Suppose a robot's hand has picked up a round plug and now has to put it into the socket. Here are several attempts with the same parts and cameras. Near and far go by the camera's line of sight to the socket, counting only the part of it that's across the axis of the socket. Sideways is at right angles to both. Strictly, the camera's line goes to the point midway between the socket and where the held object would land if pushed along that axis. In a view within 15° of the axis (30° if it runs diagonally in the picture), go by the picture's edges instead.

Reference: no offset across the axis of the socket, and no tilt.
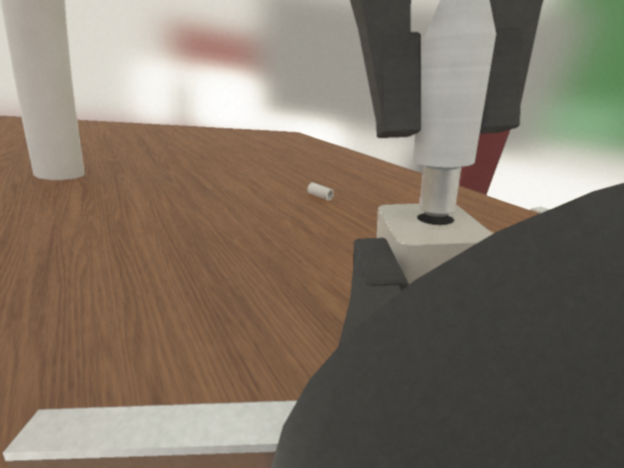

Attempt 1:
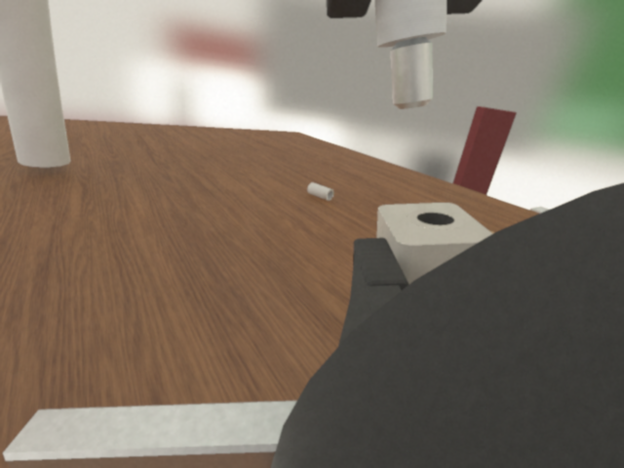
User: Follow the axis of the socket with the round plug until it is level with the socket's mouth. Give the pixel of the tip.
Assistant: (403,218)

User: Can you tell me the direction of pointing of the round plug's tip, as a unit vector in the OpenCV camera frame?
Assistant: [0.15, 0.91, 0.39]

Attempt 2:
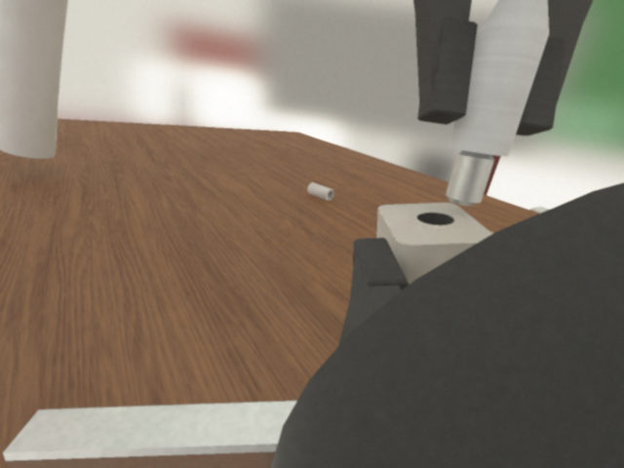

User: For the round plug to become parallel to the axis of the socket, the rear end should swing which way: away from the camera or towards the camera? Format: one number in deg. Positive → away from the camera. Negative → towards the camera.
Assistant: -8

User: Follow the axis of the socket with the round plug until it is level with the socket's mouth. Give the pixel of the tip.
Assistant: (459,214)

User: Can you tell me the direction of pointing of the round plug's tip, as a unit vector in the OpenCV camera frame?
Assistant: [-0.13, 0.93, 0.34]

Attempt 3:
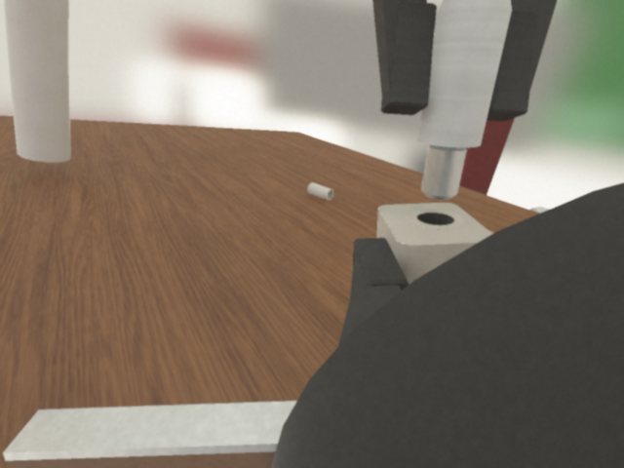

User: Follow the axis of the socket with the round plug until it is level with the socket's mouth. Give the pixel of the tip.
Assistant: (435,218)

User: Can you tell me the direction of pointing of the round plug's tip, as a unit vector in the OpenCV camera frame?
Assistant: [-0.02, 0.91, 0.42]

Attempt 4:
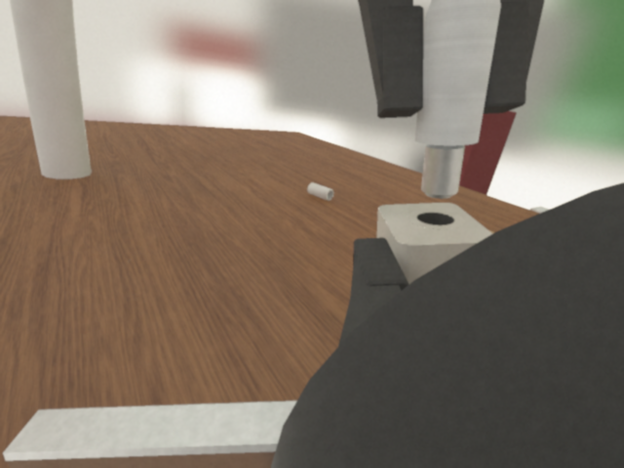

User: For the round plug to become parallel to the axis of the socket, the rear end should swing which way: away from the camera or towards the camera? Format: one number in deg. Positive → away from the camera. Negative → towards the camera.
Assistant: 0

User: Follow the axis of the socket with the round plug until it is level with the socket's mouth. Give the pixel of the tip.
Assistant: (435,218)

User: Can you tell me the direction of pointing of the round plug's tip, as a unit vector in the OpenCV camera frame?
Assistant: [0.04, 0.91, 0.41]

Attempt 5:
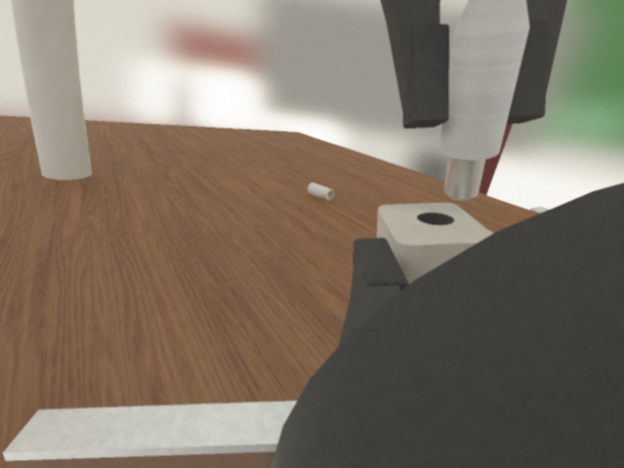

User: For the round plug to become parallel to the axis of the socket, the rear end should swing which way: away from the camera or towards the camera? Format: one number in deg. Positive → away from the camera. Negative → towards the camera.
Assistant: +12

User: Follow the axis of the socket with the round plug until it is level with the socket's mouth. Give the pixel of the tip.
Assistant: (458,208)

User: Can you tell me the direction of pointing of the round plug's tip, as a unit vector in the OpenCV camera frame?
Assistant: [0.10, 0.81, 0.58]
